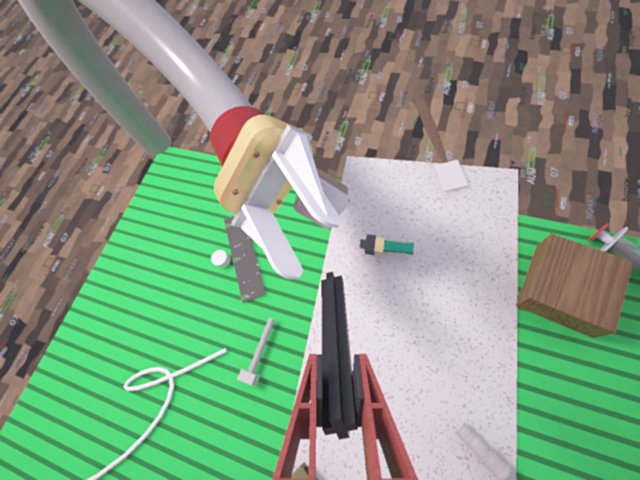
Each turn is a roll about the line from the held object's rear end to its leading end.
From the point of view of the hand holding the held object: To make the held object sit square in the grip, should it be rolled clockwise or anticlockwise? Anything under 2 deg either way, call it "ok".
clockwise
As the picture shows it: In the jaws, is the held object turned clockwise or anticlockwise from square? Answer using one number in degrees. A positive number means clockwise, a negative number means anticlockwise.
-17
